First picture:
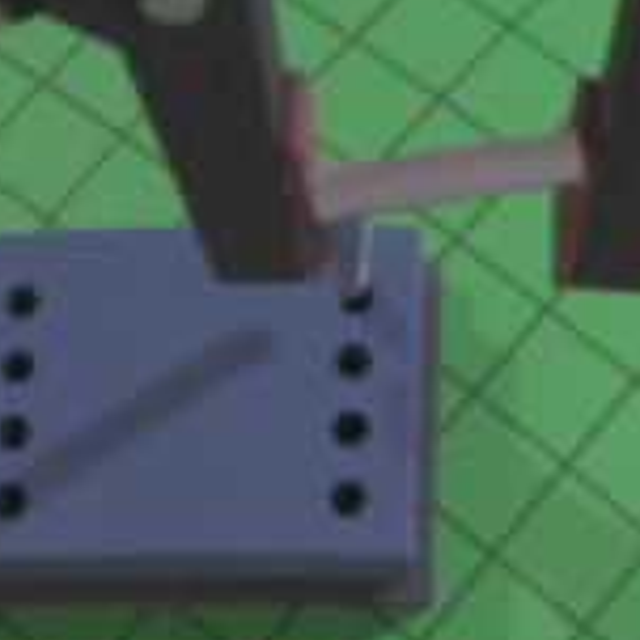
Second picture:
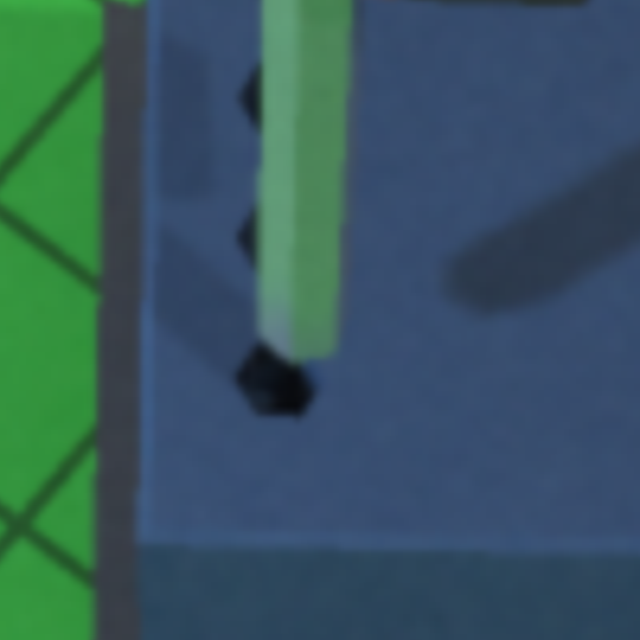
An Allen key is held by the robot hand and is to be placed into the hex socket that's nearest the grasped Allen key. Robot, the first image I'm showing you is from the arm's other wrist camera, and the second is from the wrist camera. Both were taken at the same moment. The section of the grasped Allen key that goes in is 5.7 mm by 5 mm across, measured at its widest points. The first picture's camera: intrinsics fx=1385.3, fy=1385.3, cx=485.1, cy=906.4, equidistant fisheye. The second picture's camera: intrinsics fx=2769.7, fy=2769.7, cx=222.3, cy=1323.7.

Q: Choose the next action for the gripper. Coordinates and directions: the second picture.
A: Tilt the Allen key's top 3° to the right and 10° nearer to the camera, pivoting on its tip. Roll it 12° clockwise, as seen from its top. Move the Allen key 1.2 mm to the left. Then guide it straight in.
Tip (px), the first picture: (345, 281)
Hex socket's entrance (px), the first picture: (356, 295)
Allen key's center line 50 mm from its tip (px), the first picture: (344, 216)
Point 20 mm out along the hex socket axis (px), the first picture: (352, 249)
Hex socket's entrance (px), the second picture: (279, 379)
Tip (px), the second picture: (303, 329)
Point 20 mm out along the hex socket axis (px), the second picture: (294, 220)
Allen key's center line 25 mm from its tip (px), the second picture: (313, 35)
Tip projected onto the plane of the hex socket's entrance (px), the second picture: (298, 378)
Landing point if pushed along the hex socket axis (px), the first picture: (347, 296)
